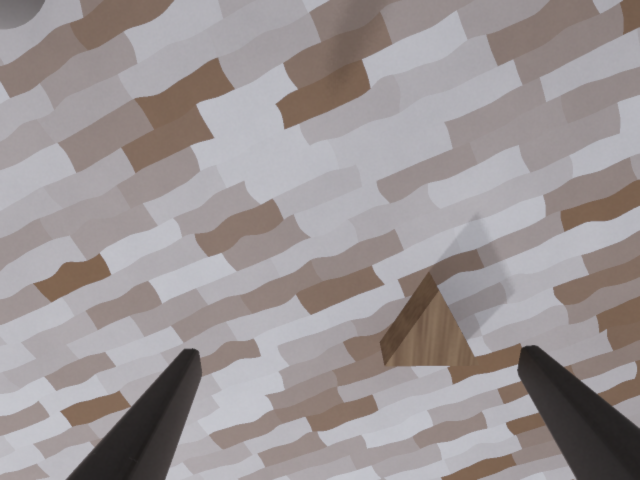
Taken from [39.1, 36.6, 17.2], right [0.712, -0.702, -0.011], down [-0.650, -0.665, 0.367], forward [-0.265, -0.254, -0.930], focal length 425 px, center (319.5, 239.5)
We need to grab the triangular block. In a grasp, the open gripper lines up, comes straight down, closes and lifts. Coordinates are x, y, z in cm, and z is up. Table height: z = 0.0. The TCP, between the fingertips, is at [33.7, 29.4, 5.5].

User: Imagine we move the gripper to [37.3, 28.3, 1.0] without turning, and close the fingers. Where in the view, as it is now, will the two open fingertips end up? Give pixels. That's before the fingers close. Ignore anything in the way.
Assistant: [306, 260] and [562, 256]

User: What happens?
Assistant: The fingers miss it, and close on air.
